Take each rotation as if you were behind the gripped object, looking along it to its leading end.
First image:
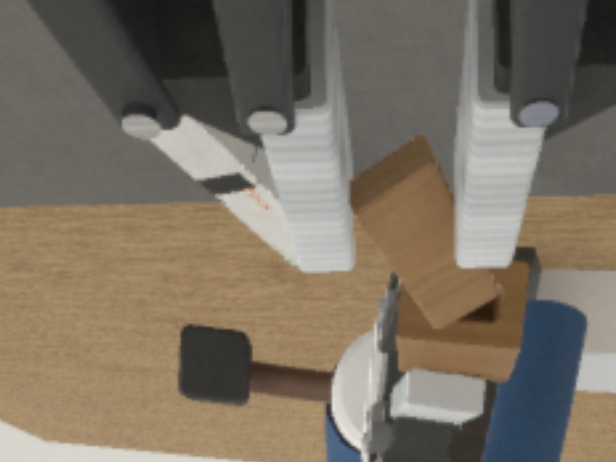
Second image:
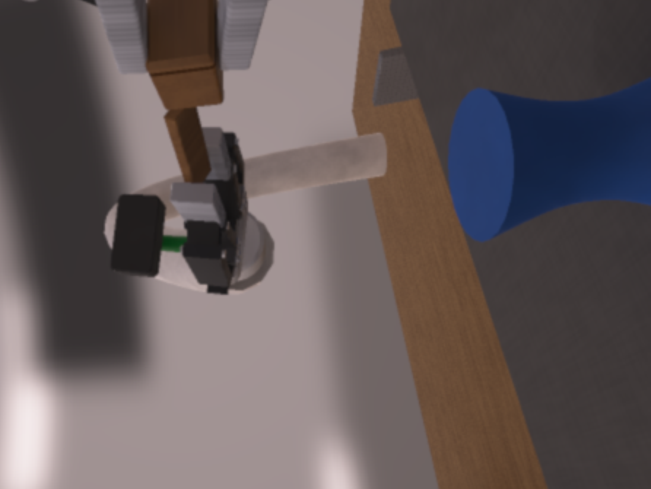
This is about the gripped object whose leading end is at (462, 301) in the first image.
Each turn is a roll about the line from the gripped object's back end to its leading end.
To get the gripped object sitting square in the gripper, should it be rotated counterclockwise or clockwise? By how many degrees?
clockwise, 21°
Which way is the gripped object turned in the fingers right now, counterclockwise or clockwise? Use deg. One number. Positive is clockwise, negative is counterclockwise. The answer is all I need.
-21
